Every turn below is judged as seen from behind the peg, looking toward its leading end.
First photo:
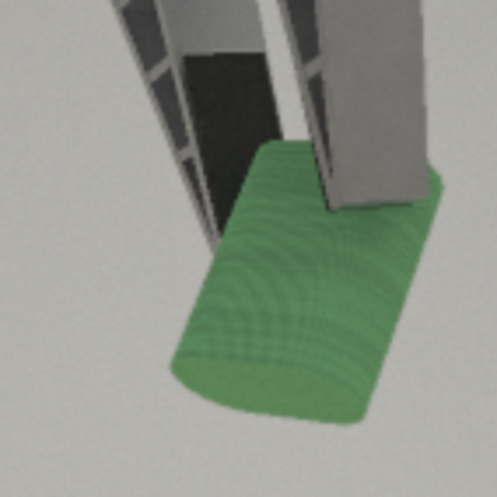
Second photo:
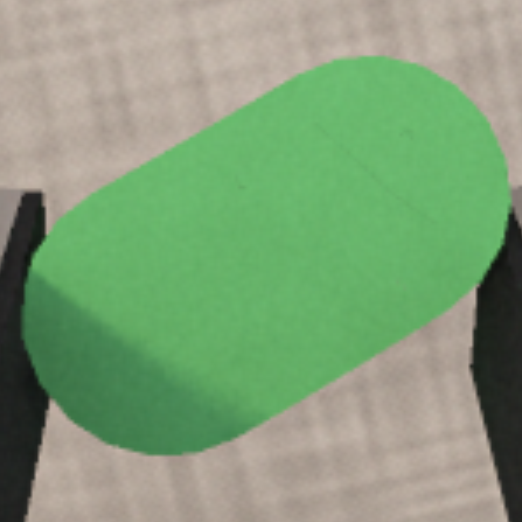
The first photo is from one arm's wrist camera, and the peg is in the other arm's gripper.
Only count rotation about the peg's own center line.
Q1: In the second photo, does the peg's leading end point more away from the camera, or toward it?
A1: away

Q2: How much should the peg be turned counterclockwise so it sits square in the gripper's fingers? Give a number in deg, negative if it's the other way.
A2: -31

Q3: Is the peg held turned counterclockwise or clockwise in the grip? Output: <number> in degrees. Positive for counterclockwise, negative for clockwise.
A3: +31
